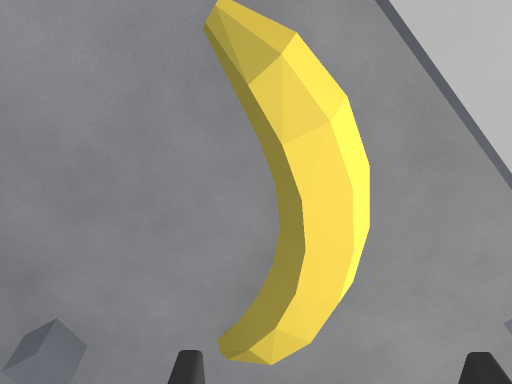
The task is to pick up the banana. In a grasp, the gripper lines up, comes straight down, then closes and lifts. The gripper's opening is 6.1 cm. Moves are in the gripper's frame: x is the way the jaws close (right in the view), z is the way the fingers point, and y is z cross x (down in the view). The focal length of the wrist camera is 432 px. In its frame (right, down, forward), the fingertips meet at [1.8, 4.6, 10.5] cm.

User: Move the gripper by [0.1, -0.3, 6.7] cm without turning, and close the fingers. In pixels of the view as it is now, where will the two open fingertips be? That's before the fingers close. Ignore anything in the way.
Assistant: [227, 224] and [390, 225]

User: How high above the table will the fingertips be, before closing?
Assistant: 1.2 cm

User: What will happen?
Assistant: It's held firmly, and lifts cleanly.
